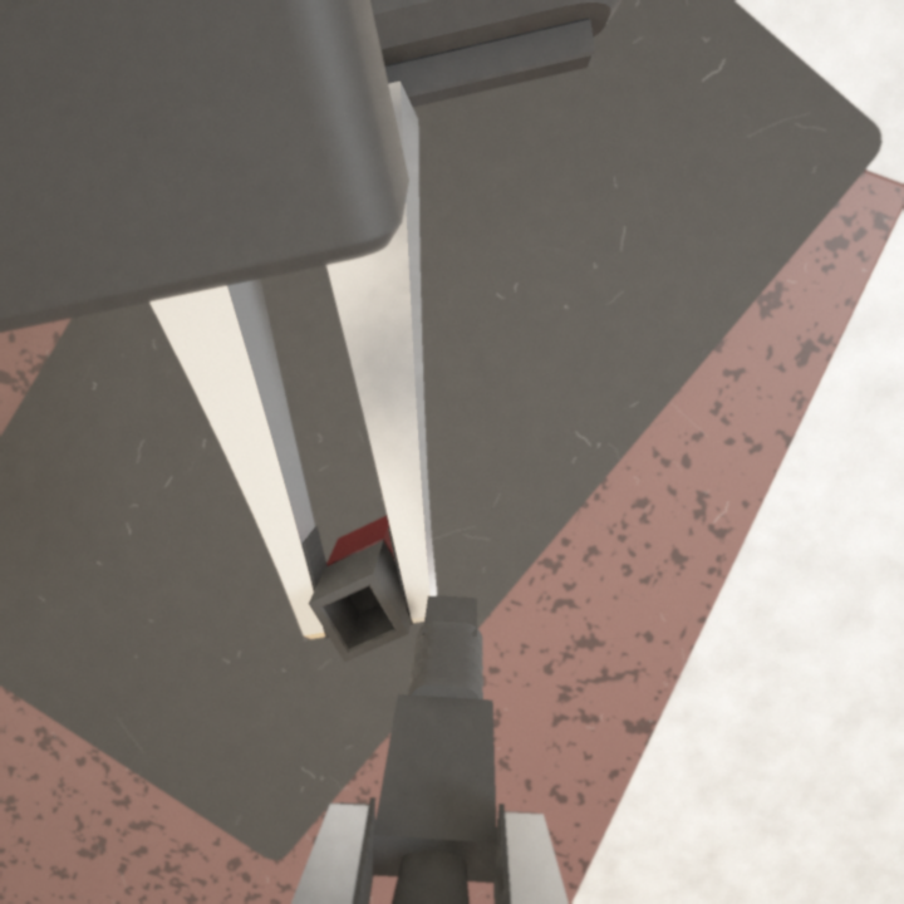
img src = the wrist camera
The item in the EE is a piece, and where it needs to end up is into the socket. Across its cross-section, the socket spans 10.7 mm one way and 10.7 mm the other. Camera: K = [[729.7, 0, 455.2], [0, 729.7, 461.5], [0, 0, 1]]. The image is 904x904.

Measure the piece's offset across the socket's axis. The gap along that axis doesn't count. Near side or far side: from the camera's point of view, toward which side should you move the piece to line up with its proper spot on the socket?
Far side

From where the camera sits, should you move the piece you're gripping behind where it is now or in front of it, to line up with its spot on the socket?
Behind

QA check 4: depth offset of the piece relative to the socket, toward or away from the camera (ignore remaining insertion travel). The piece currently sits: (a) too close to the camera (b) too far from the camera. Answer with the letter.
a

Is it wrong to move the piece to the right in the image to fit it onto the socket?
Yes

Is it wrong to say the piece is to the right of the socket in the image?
No

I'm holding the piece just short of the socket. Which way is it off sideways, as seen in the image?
Right.

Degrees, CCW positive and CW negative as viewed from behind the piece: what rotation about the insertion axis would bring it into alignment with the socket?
30°
